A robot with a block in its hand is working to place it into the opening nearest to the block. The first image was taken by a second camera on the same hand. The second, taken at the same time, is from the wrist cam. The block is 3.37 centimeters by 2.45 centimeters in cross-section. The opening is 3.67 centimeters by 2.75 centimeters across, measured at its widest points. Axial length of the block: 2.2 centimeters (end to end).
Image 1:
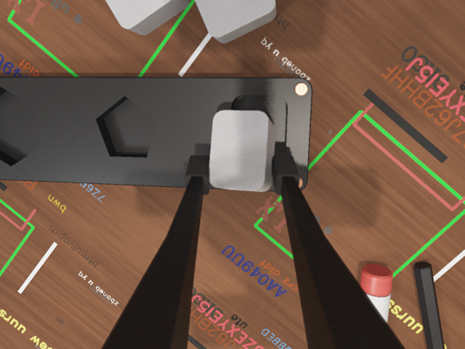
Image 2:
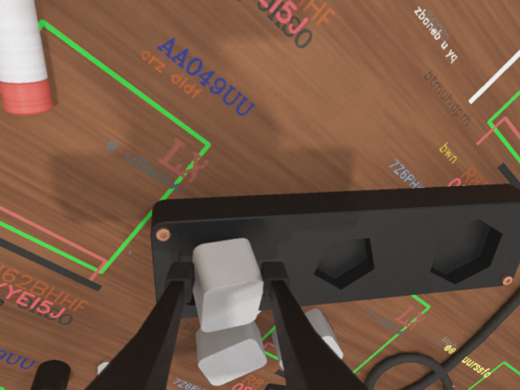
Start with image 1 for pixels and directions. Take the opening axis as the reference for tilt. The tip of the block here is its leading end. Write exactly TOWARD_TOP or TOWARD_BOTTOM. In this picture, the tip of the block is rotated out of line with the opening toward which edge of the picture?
TOWARD_BOTTOM
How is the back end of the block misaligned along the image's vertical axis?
Tilted up
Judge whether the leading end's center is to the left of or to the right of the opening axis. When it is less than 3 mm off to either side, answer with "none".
left
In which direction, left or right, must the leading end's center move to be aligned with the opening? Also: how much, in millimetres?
4.2 mm right
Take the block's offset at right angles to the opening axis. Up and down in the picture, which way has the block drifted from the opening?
Down
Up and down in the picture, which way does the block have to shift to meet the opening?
Up
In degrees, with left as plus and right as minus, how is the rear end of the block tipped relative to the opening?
+7°
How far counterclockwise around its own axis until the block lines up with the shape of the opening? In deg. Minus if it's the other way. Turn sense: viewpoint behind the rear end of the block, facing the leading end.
+1
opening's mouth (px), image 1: (258, 133)
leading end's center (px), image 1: (248, 155)
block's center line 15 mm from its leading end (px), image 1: (241, 151)
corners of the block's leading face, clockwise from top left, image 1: (226, 120), (276, 121), (271, 192), (221, 189)
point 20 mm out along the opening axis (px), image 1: (255, 138)
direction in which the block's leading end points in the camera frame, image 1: [0.25, 0.08, 0.97]
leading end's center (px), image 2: (219, 265)
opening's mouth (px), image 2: (209, 274)
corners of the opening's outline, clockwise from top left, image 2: (177, 243), (239, 239), (237, 301), (180, 306)
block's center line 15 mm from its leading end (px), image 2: (227, 293)
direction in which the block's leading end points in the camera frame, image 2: [-0.30, -0.69, 0.66]
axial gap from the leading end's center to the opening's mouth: 7.1 mm
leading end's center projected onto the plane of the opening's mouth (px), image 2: (218, 255)
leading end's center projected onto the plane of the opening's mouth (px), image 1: (249, 153)
